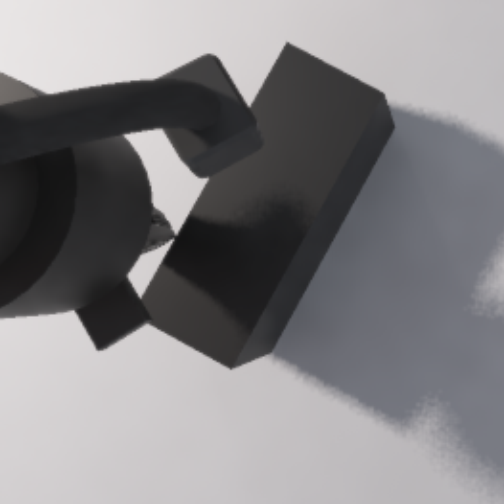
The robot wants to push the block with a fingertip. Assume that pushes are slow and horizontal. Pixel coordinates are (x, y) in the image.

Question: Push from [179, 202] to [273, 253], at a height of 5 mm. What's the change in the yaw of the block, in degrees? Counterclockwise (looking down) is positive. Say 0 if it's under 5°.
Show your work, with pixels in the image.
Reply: In the image, it goes mostly right.
The center of mass is at [278, 210]. Projected to the push's height, it's at [291, 216].
The push's line passes below the center of mass.
Pushing right, below the center of mass, turns it counterclockwise.
Answer: 35
